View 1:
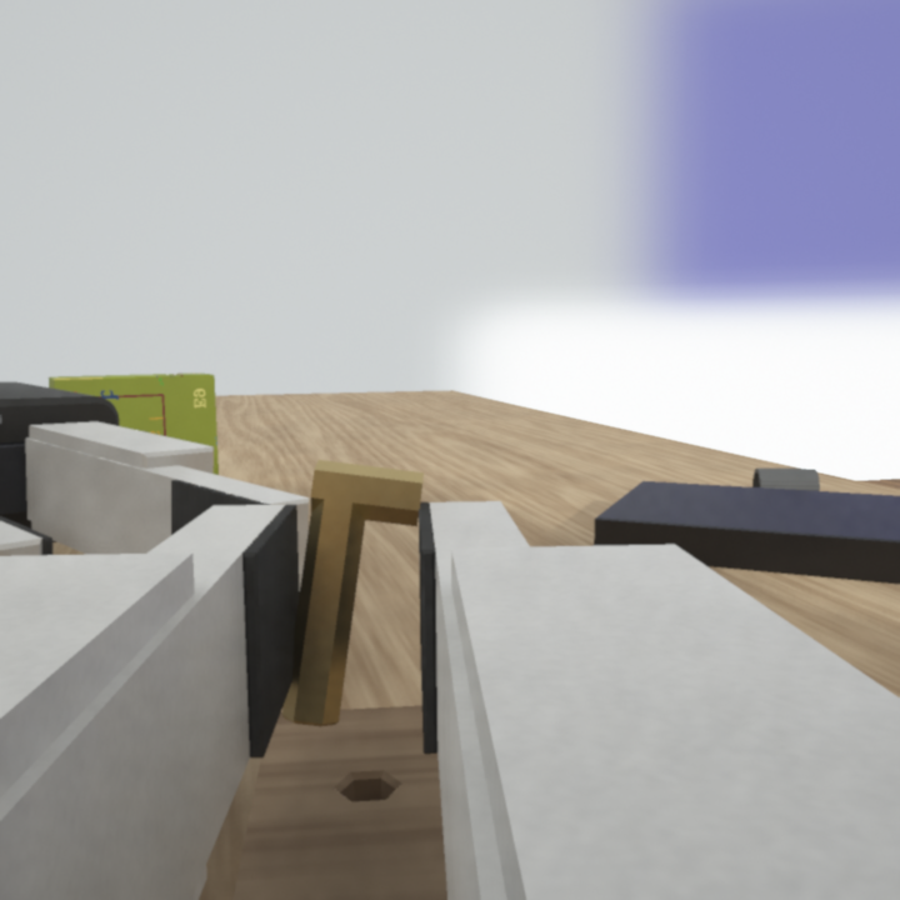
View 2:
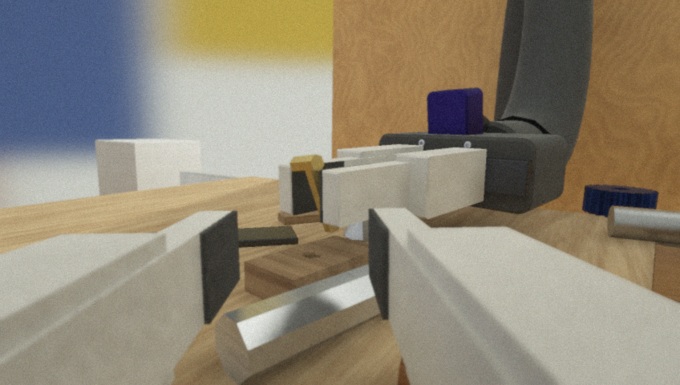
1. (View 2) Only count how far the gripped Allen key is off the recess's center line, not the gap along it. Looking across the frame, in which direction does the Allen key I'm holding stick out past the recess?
To the right.
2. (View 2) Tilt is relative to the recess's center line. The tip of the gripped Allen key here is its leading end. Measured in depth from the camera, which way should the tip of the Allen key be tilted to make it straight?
Toward the camera
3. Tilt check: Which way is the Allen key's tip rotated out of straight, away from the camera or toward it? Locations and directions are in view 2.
The tip is rotated 6° away from the camera.
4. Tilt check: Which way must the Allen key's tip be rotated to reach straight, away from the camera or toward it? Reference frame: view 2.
The tip must be rotated 6° toward the camera.
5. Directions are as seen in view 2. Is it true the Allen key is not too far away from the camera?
Yes
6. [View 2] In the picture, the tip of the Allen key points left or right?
right
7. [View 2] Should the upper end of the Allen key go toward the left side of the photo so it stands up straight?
No
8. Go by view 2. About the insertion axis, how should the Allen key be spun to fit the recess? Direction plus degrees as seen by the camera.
CCW 4°
